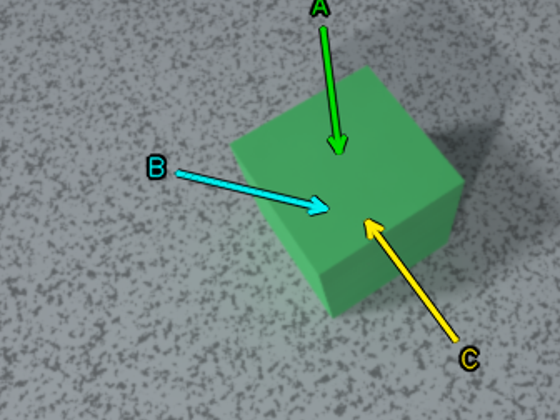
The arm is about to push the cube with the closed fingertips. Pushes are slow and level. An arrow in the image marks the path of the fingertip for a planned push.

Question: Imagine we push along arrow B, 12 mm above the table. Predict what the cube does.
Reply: It slides, and turns counterclockwise by about 10° (seen from above).
